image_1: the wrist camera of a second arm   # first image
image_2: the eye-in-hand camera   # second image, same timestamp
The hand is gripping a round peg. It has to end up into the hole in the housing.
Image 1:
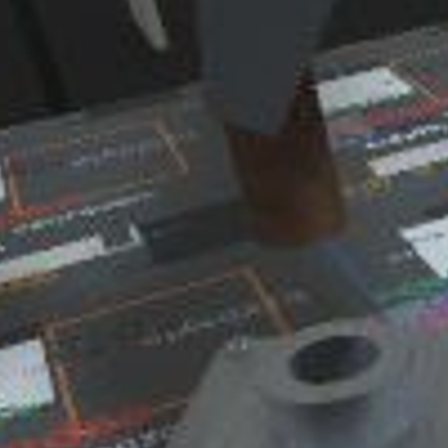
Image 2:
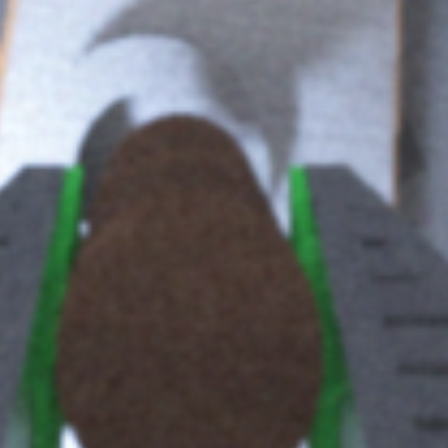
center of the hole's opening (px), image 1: [333, 359]
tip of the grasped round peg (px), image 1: [301, 229]
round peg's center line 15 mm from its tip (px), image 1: [283, 158]
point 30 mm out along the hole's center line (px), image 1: [299, 231]
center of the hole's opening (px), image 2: [145, 175]
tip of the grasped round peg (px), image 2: [179, 209]
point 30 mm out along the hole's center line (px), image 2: [137, 219]
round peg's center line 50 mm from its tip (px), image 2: [188, 334]
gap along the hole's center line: 28 mm
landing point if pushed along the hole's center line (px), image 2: [180, 169]
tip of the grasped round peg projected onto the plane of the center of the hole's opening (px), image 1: [332, 348]

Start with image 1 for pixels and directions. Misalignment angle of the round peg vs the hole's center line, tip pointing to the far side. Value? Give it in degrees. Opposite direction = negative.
-1

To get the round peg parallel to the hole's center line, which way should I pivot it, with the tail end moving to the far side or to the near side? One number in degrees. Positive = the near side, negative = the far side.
1

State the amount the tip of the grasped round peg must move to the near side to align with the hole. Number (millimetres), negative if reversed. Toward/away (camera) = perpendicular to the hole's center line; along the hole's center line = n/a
5

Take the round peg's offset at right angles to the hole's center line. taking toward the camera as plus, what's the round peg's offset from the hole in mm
-5 mm
